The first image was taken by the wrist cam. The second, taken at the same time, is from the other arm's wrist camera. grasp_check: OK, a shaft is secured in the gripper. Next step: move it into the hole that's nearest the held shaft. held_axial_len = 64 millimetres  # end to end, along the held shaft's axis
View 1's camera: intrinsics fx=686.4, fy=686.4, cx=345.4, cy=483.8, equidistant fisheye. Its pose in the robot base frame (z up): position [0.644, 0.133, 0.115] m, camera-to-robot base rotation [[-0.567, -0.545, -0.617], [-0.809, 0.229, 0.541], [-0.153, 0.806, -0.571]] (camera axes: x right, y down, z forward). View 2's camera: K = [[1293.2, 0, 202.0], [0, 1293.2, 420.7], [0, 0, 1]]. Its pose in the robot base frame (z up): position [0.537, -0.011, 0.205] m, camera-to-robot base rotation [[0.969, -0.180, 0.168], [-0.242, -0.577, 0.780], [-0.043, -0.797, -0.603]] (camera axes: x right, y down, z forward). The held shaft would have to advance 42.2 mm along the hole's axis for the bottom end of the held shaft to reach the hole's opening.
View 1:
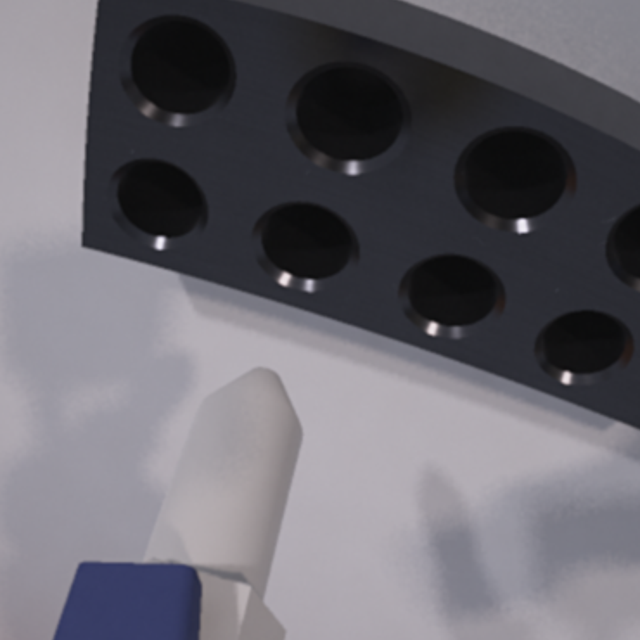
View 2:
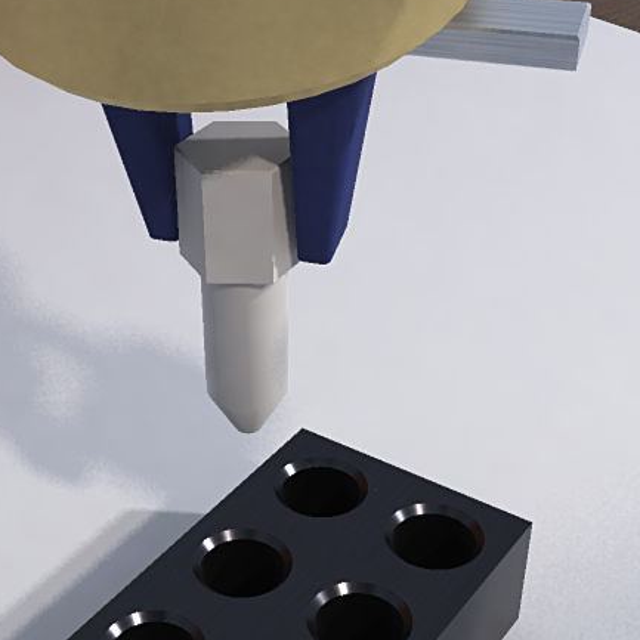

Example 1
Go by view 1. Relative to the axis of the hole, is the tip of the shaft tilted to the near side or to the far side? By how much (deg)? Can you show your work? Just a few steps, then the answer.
Tip at x=264, y=379
30 mm back along its center line: x=216, y=533
If it were straight, that would be at x=216, y=533
The difference has a component of 0.0 px to the near side
At about 3.38 px/mm, that's 0.0 / 3.38 = 0.0 mm
Its back end leans asin(0.0 / 30) = 0° that way
So: 0°
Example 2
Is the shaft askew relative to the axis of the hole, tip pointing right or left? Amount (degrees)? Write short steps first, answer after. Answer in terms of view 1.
Tip at x=264, y=379
30 mm back along its center line: x=216, y=533
If it were straight, that would be at x=216, y=533
The difference has a component of 0.0 px right
At about 7.11 px/mm, that's 0.0 / 7.11 = 0.0 mm
Its back end leans asin(0.0 / 30) = 0° that way
So: 0°
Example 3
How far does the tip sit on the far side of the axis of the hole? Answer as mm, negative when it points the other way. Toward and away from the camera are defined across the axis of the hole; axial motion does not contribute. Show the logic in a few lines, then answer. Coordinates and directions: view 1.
View 1: tip at x=264, y=379, hole at x=304, y=248
View 2: tip at x=248, y=425, hole at x=242, y=562
Let g be the gap along the axis, d the offset away from view 1's camera, and s the offset to the right in view 1
s ≈ 0.7 mm
In view 1 it looks 22.6 mm out along the axis: 0.6 g + 0.8 d = 22.6
In view 2 it looks 2.3 mm across the axis (right is positive): -0.78 d - 0.62 s = 2.3
Solving: g = 42.3 mm, d = -3.5 mm
So: -3.5
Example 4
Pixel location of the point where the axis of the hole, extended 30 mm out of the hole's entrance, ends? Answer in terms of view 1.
x=272, y=342
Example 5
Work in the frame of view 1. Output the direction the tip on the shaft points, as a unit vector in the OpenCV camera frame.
[0.15, -0.81, 0.57]
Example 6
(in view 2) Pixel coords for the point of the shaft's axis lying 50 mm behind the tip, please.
x=242, y=215
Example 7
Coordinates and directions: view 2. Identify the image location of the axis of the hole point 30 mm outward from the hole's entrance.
x=238, y=462
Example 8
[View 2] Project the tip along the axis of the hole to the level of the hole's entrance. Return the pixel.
x=252, y=569
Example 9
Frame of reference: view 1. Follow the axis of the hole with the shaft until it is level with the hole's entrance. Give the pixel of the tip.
x=312, y=236
